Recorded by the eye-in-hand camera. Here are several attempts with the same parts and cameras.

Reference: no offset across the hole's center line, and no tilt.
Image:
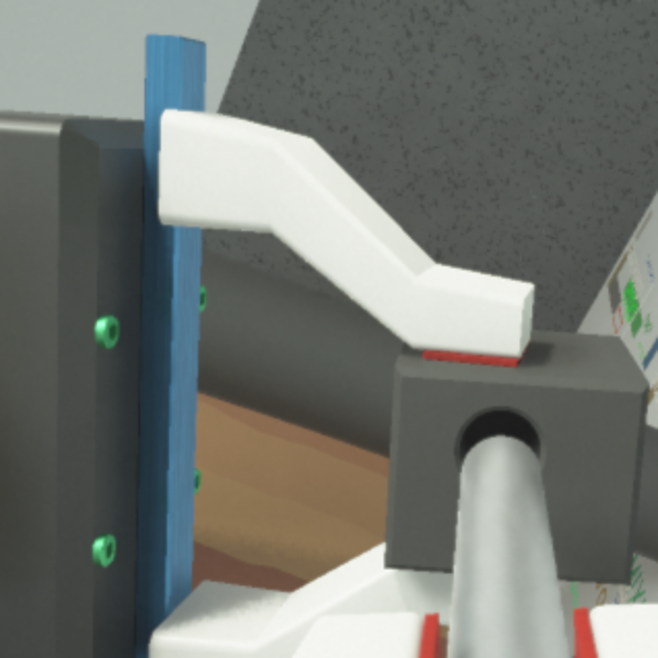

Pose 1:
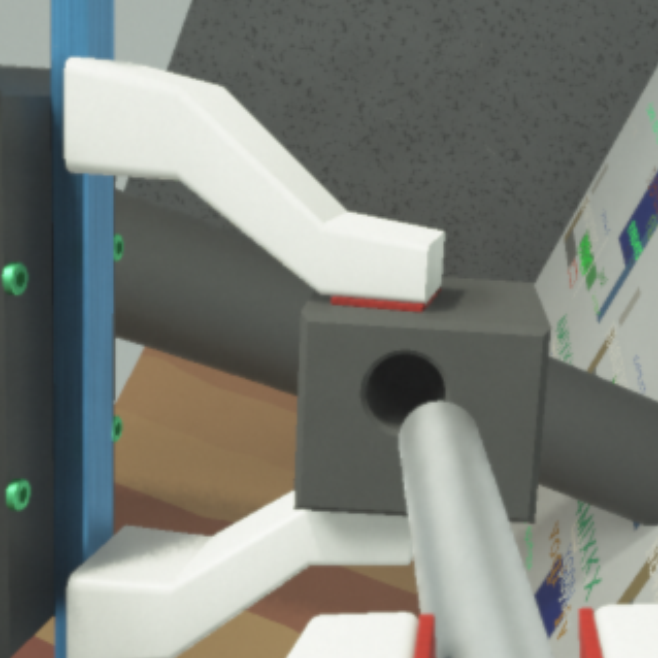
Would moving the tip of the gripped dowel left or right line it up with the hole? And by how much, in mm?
5.3 mm left
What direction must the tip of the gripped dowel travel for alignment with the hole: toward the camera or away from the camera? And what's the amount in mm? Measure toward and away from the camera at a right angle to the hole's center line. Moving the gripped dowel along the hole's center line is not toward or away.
1.0 mm toward
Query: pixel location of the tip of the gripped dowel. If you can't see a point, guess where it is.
(438, 438)
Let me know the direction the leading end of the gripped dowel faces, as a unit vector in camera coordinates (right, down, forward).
[-0.11, -0.25, 0.96]

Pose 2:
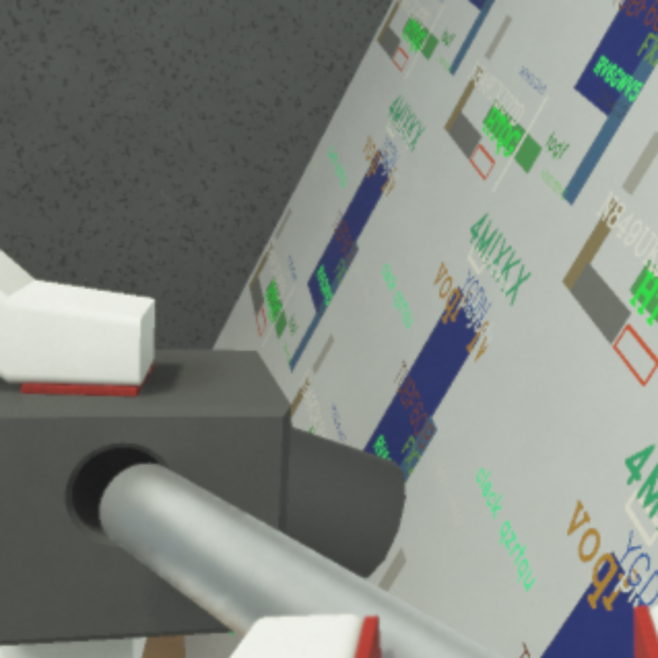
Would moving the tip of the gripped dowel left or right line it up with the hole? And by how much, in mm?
2.2 mm left
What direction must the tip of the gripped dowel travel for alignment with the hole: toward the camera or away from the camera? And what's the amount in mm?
0.7 mm toward
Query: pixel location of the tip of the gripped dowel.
(140, 504)
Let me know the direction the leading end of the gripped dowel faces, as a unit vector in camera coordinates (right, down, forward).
[-0.62, -0.14, 0.77]

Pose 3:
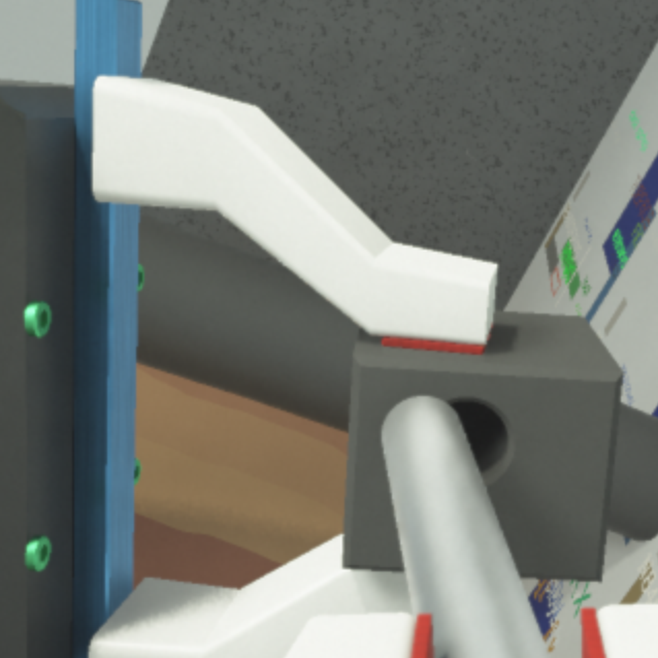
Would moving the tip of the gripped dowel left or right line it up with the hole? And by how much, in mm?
5.9 mm right
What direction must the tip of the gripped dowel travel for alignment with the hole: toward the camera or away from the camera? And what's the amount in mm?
2.9 mm away
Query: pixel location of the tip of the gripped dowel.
(421, 432)
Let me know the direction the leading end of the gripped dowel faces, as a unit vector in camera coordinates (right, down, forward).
[-0.14, -0.26, 0.95]

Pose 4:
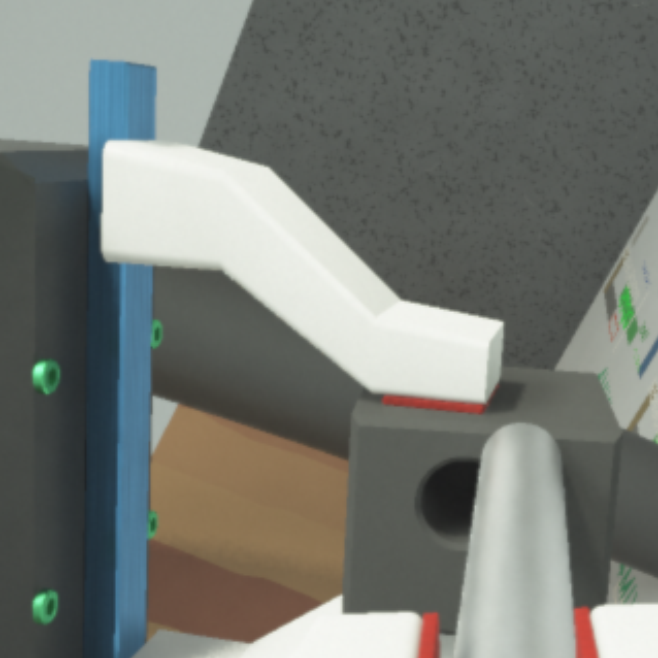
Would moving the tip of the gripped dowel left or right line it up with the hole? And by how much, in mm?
8.0 mm left
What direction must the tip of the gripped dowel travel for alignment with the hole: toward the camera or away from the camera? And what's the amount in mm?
6.3 mm away
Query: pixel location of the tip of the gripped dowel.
(521, 460)
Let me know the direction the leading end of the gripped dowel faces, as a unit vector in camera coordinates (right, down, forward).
[0.04, -0.20, 0.98]

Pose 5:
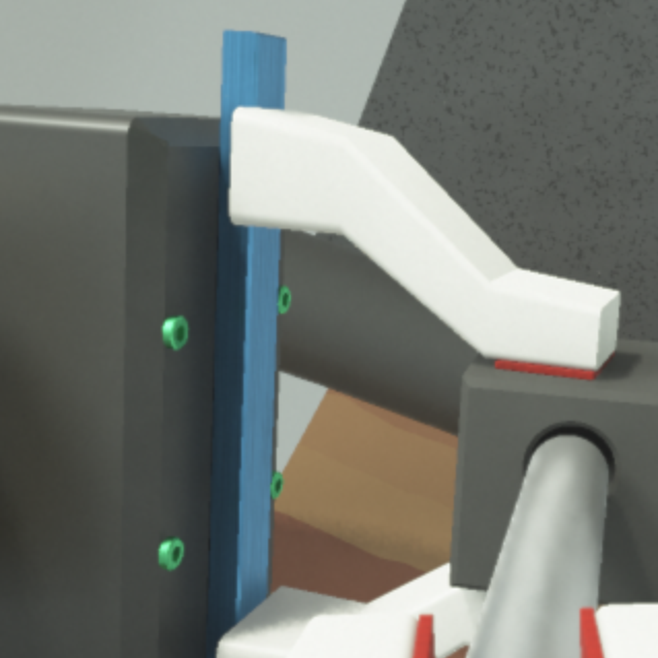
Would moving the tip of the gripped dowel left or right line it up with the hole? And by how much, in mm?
0.3 mm right
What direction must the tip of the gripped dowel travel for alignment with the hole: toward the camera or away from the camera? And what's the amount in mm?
0.1 mm toward
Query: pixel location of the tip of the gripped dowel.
(568, 473)
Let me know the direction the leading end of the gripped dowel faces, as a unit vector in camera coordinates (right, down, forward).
[0.13, -0.17, 0.98]

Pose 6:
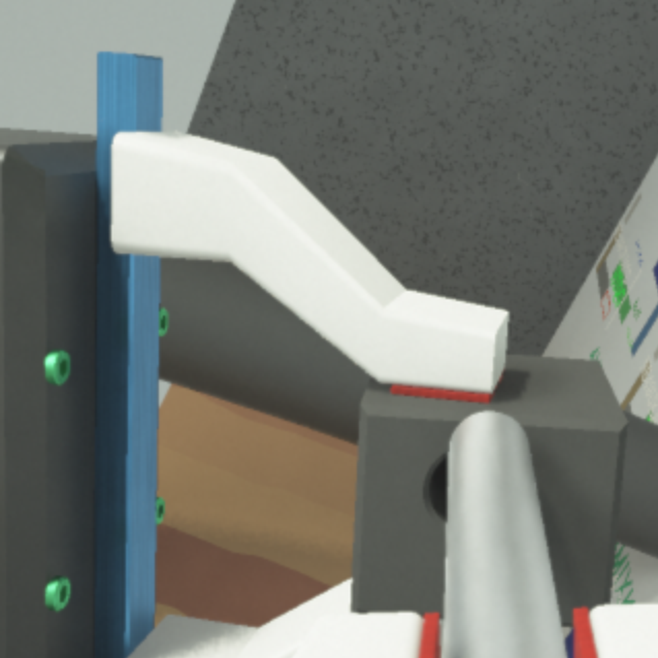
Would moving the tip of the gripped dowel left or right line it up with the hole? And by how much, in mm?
2.5 mm left
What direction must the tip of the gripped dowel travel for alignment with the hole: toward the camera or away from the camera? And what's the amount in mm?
7.3 mm away
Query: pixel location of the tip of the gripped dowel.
(489, 448)
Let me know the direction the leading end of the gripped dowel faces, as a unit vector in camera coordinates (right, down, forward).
[-0.02, -0.23, 0.97]

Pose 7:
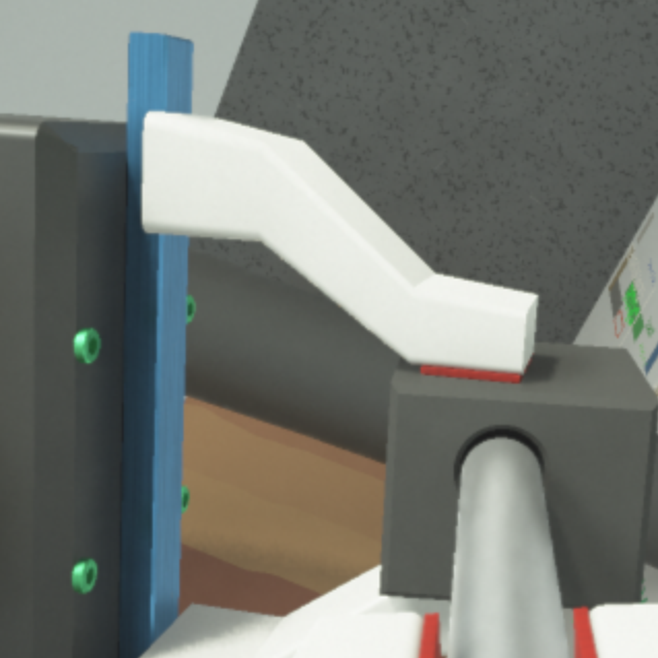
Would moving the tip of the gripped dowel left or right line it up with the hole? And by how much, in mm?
0.2 mm right
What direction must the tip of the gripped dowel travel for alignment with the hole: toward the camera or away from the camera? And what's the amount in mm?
0.1 mm away
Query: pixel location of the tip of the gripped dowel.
(501, 475)
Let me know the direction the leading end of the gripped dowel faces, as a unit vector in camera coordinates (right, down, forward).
[0.01, -0.17, 0.99]
